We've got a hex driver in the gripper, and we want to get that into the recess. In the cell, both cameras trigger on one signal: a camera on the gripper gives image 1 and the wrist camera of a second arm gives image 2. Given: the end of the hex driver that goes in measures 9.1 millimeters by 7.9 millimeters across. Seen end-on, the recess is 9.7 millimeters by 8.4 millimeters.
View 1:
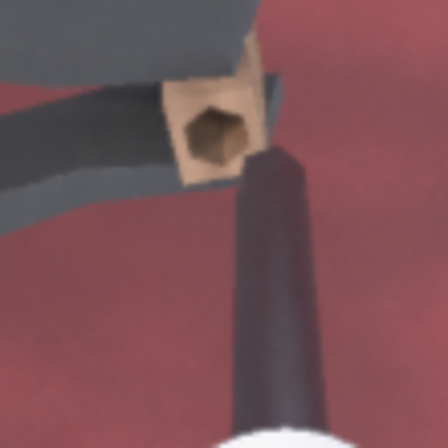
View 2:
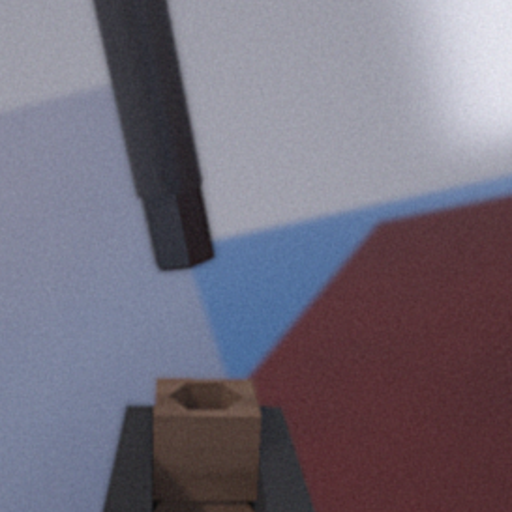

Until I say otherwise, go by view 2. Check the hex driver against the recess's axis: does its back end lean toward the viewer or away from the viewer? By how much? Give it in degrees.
0°

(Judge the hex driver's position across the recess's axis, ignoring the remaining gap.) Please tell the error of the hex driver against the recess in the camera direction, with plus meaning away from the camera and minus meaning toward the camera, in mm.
+7.2 mm

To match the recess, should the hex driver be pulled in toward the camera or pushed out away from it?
Pulled in

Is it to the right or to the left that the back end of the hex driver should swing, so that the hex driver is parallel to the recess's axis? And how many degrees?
Right, 13°

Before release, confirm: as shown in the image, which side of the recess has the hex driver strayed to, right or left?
Left

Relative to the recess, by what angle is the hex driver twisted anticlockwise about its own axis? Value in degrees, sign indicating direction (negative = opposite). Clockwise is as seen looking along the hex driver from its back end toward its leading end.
-21
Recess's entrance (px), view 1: (216, 136)
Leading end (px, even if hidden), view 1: (270, 176)
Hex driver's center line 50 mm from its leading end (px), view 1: (277, 358)
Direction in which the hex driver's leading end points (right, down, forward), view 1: [0.00, -0.50, 0.86]
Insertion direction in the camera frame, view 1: [-0.03, -0.68, 0.73]
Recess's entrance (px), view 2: (205, 396)
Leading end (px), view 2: (185, 263)
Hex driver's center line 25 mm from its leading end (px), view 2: (145, 71)
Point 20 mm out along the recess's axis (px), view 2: (209, 247)
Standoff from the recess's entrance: 16.0 mm
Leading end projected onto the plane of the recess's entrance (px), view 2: (183, 374)
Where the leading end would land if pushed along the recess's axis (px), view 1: (266, 109)

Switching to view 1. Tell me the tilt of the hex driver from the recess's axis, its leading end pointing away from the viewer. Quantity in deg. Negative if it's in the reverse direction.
+13

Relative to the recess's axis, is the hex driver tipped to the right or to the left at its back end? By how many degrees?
Left, 1°

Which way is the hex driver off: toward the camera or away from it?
Toward the camera, 3.8 mm.
